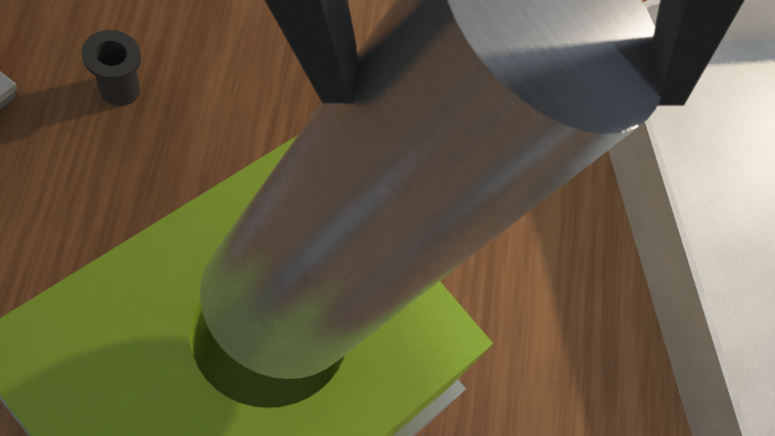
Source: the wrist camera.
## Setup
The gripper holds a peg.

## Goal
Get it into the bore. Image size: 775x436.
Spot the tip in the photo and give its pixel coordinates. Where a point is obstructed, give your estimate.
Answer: (282, 300)
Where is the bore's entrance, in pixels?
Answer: (271, 332)
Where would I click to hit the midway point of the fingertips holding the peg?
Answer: (503, 83)
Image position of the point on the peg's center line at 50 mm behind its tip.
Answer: (400, 179)
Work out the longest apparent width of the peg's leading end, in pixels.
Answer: 164 px
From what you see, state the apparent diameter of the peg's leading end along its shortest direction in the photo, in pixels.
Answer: 143 px
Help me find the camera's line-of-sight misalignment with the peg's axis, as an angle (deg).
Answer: 29°
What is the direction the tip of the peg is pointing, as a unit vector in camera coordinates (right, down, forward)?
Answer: [-0.54, 0.38, 0.75]
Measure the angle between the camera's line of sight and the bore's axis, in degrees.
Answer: 16°
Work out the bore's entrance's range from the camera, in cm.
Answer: 18.6 cm
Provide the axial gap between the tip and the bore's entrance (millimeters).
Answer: 16 mm
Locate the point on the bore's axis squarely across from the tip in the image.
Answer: (273, 308)
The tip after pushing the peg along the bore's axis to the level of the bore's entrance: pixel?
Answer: (279, 324)
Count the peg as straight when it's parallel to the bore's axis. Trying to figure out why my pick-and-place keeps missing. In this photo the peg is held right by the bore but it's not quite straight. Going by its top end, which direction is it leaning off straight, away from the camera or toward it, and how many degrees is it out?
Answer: Away from the camera, 6°
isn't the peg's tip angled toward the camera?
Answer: yes
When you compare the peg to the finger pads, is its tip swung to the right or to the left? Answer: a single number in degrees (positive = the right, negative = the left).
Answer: -32
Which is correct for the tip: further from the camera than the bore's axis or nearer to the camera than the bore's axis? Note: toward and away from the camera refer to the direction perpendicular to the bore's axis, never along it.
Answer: further
